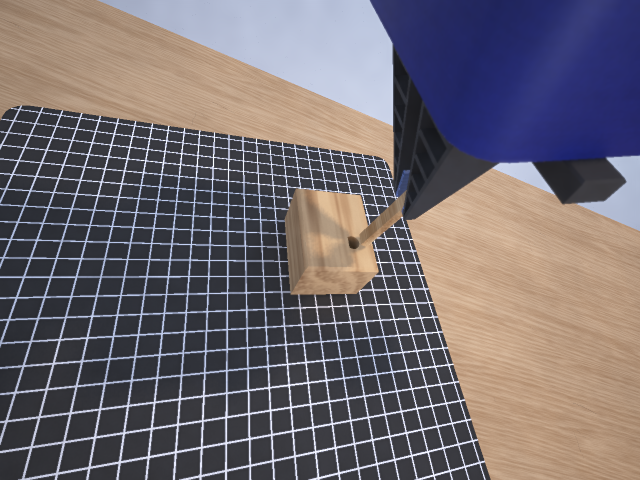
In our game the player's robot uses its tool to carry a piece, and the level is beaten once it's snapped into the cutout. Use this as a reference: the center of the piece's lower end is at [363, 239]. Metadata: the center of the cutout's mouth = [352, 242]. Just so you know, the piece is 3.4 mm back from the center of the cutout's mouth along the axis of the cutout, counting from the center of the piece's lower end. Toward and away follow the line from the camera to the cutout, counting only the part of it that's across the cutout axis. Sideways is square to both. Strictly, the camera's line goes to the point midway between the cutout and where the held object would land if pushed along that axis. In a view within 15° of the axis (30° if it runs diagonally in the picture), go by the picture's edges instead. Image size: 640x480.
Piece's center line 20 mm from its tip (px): [383, 222]
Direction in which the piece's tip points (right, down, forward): [-0.43, 0.46, 0.78]
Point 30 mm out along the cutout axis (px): [375, 212]
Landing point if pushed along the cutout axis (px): [361, 242]
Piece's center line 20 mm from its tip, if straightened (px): [379, 220]
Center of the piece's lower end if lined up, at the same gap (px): [354, 239]
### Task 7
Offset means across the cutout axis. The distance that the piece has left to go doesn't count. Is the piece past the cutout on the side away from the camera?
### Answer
Yes
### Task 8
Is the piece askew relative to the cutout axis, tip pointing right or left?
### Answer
Left
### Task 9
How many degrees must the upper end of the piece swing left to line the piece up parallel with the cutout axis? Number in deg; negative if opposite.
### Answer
7
